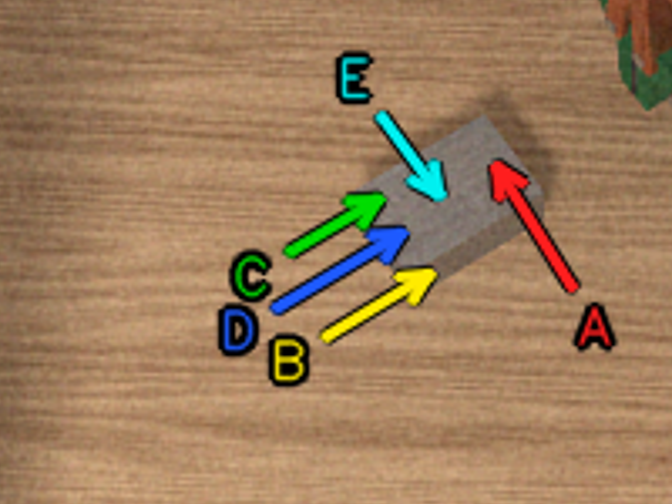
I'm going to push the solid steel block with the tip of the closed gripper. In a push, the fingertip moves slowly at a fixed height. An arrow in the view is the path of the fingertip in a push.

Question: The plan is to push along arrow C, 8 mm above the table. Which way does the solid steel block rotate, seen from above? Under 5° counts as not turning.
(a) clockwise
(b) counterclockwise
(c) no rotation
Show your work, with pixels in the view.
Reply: The push goes from (290, 251) to (378, 199).
In the view, it goes mostly right.
The center of mass is at (448, 206).
The push's line passes above the center of mass.
Pushing right, above the center of mass, turns it clockwise.
Answer: a
